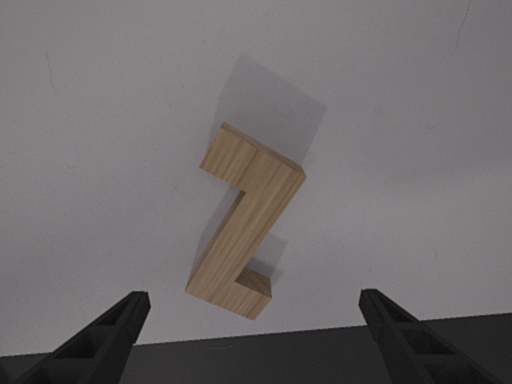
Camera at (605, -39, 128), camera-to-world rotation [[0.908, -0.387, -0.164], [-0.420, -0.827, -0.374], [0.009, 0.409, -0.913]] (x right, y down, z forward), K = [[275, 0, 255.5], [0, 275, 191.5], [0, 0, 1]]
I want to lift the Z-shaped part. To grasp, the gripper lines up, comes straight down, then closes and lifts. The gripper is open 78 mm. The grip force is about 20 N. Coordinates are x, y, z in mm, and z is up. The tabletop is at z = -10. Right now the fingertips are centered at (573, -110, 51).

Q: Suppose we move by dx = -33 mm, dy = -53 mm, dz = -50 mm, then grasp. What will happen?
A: It slips out as the fingers close.
